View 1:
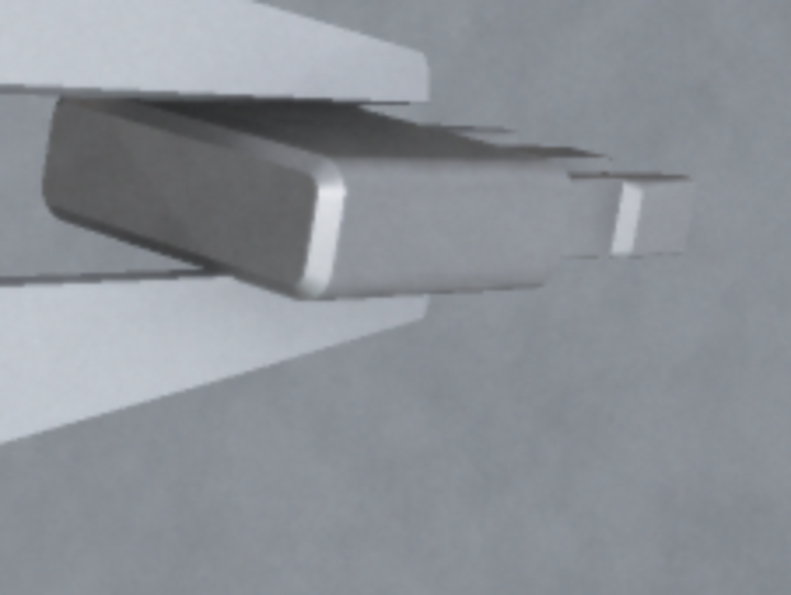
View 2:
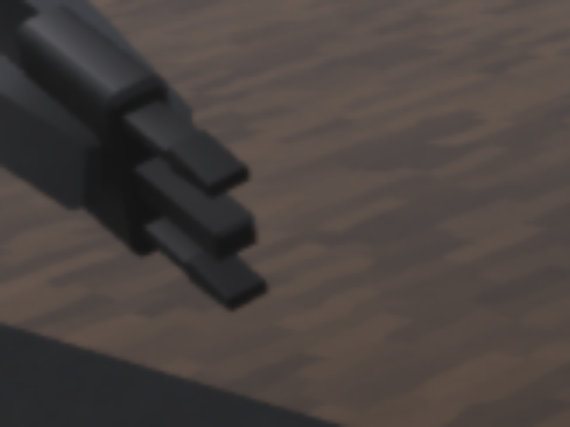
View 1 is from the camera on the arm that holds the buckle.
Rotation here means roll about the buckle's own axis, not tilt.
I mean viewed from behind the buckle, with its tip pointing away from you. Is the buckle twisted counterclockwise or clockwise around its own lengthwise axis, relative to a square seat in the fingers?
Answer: clockwise
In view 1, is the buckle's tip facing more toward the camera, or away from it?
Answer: away
